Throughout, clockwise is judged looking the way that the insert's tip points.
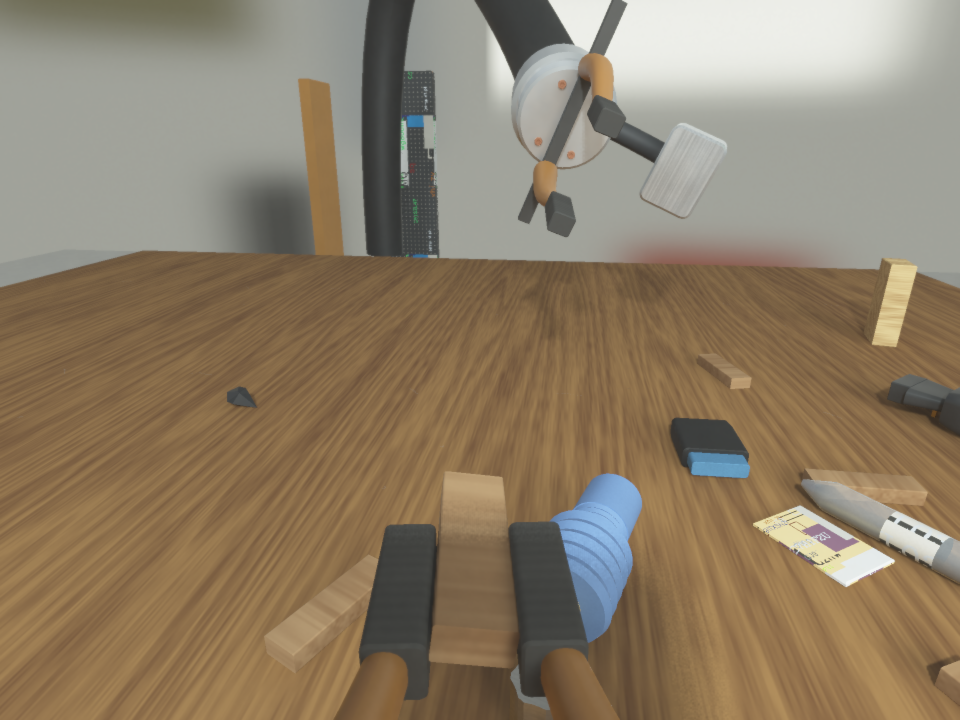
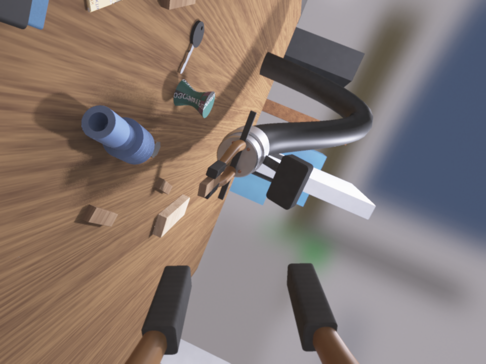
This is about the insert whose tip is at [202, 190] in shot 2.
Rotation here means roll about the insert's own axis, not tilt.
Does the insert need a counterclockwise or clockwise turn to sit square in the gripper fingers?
Counterclockwise
